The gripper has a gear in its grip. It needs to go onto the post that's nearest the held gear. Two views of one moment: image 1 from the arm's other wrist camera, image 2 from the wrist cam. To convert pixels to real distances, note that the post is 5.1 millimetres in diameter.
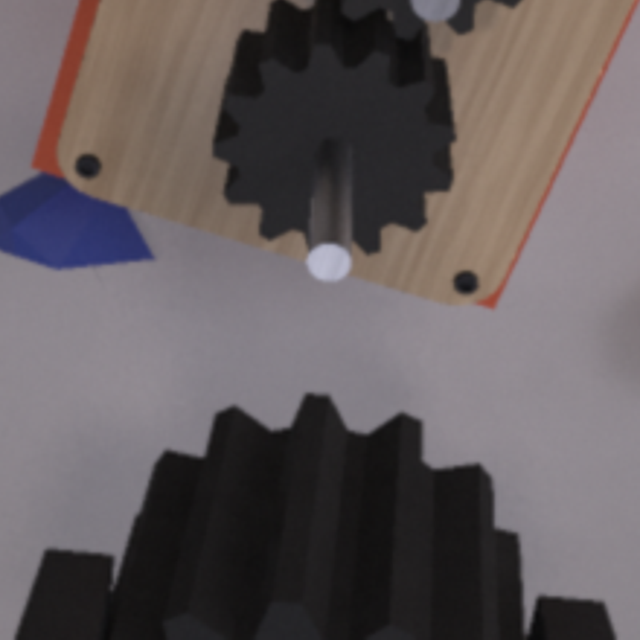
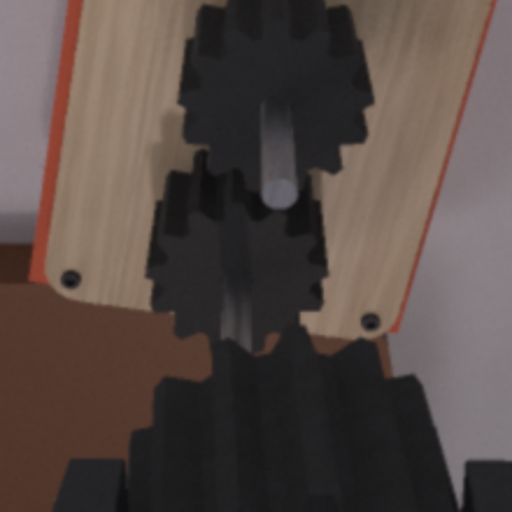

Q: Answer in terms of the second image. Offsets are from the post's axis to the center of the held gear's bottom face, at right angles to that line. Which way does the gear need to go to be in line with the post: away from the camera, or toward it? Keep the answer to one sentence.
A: It needs to go toward the camera.
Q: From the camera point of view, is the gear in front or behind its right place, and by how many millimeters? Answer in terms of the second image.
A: Behind, 2.0 mm
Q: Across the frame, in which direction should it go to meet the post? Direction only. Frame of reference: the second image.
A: right
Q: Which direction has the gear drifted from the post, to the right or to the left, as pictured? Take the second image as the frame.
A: It has drifted to the left.
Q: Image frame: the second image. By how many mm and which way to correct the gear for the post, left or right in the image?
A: 0.7 mm right
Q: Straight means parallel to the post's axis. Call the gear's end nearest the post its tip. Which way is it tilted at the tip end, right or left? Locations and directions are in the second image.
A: left
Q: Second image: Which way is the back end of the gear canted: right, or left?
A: It's canted right.
